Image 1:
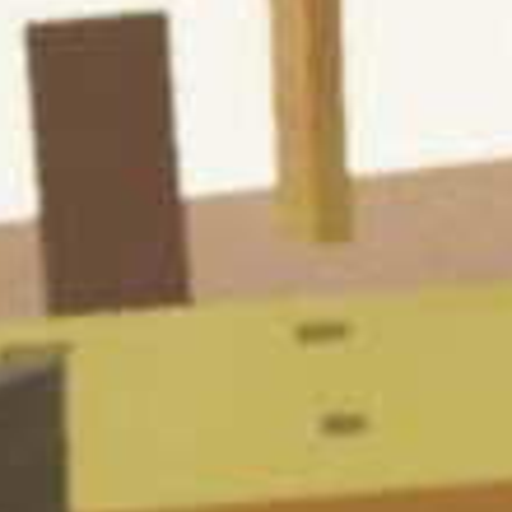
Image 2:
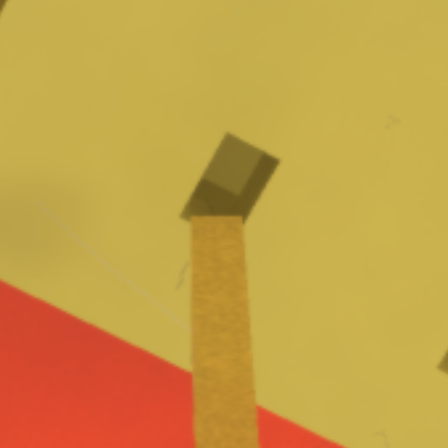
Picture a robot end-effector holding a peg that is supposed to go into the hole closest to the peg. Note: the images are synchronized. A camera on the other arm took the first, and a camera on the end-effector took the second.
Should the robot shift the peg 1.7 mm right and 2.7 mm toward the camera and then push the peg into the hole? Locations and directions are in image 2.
No. Twist the peg 28° clockwise, as seen from its rear end. Then make that move, and guide it straight in.
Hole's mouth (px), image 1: (323, 331)
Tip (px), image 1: (314, 239)
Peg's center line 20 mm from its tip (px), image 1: (306, 41)
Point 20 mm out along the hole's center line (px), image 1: (310, 134)
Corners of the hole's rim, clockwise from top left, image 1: (294, 324), (347, 320), (353, 339), (297, 343)
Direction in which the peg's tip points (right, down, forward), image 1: [0.02, 0.96, 0.27]
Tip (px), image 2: (216, 259)
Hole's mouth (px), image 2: (229, 188)
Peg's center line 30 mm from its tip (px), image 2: (222, 410)
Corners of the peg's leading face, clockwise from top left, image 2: (190, 215), (242, 215), (240, 301), (190, 301)
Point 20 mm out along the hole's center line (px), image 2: (237, 279)
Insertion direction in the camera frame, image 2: [-0.01, -0.58, 0.82]
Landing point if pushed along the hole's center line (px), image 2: (213, 219)
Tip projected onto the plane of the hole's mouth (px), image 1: (320, 325)
